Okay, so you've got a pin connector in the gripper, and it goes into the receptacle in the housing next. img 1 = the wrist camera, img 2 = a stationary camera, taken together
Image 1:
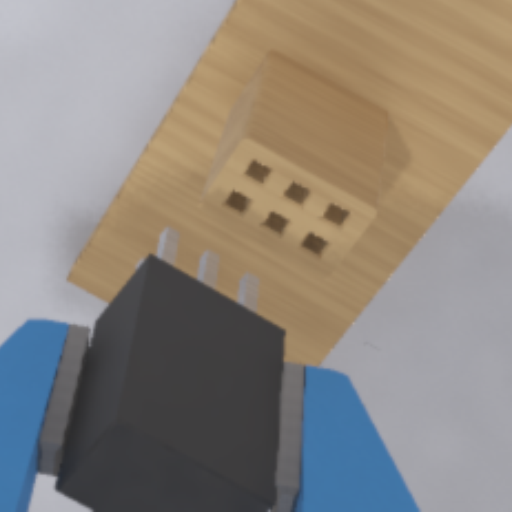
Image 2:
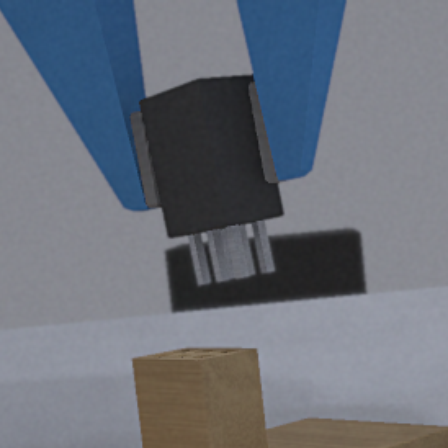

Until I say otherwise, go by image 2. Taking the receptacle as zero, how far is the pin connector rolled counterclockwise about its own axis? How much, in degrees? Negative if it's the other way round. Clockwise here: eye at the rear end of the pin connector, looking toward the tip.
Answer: -5
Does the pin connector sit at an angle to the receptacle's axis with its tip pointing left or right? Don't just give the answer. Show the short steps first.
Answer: Tip at (236, 278)
30 mm back along its center line: (196, 87)
If it were straight, that would be at (214, 84)
The difference has a component of 18.2 px left
At about 6.52 px/mm, that's 18.2 / 6.52 = 2.8 mm
Its rear end leans asin(2.8 / 30) = 5° that way, so its tip points right
Answer: right
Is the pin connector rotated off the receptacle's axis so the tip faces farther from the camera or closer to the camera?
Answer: closer
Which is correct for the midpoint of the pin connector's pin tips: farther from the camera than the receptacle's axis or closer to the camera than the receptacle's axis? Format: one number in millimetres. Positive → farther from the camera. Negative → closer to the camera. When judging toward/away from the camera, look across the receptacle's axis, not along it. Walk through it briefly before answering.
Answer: Image 2: tip at (236, 278), receptacle at (194, 353)
Image 1: tip at (197, 271), receptacle at (286, 209)
Let g be the gap along the axis, d the offset away from image 2's camera, and s the offset to the right in image 2
s ≈ 7.9 mm
In image 2 it looks 11.0 mm out along the axis: 0.99 g + 0.11 d = 11.0
In image 1 it looks 8.8 mm out along the axis: 0.62 g + 0.67 d + 0.41 s = 8.8
Solving: g = 11.4 mm, d = -2.2 mm
Answer: -2.2
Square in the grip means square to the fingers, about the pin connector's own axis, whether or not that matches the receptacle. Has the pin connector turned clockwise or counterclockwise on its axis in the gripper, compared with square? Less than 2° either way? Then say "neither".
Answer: clockwise
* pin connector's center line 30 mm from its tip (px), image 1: (163, 499)
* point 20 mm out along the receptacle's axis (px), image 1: (258, 330)
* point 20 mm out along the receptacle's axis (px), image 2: (179, 227)
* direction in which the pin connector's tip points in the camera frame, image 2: [0.19, 0.97, 0.12]
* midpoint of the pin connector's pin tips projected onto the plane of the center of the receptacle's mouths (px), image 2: (243, 349)
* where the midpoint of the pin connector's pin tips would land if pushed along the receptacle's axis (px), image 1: (217, 208)
